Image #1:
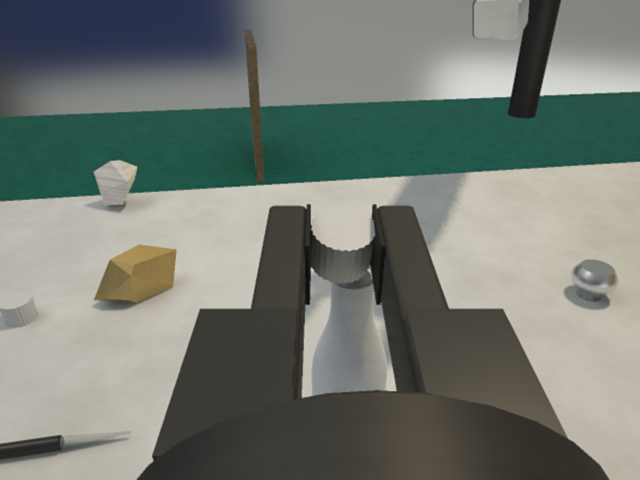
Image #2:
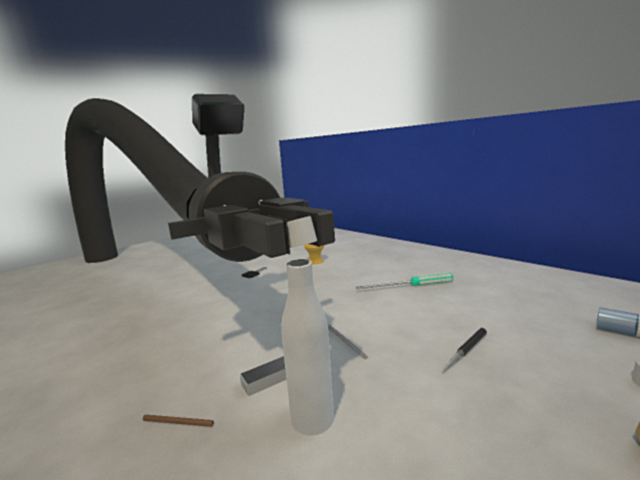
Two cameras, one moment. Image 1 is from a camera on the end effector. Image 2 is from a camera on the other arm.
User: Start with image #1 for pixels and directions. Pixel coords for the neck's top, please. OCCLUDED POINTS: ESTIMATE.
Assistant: (353, 275)
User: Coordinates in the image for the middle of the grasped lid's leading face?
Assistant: (339, 260)
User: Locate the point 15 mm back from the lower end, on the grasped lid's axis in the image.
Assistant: (343, 229)
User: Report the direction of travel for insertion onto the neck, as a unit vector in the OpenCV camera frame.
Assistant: [0.00, 0.87, 0.49]
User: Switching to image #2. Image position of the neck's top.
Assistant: (299, 262)
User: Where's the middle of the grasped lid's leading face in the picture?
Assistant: (301, 244)
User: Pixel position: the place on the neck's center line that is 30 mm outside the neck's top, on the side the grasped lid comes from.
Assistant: (295, 217)
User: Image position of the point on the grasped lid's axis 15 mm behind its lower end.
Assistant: (295, 222)
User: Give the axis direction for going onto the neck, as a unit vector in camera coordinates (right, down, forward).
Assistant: [0.07, 0.96, 0.26]
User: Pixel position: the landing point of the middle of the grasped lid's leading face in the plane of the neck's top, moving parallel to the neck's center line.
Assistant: (302, 259)
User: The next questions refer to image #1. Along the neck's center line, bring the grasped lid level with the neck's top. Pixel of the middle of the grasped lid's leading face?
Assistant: (339, 283)
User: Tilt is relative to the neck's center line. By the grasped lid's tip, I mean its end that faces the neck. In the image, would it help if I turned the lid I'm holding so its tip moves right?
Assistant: Yes
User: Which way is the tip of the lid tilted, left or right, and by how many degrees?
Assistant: Left, 4 degrees
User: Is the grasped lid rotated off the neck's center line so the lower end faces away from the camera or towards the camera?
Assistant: Away
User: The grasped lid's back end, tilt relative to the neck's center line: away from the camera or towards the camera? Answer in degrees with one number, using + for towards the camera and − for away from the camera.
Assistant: 16
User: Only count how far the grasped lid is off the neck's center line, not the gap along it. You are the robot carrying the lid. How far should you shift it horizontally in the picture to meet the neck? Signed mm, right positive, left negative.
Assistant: +5.1 mm
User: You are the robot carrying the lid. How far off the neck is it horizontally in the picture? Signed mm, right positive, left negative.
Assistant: -5.1 mm
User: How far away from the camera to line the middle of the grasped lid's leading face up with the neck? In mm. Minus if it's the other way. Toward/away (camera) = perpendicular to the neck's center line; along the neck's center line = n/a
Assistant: 5.5
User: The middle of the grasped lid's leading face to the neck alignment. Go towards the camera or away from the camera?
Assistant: Away
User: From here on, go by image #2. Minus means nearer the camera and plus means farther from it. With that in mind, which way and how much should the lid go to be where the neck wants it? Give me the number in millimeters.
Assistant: -7.1 mm
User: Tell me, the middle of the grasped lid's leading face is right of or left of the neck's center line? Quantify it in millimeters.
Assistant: Right, 2.3 mm
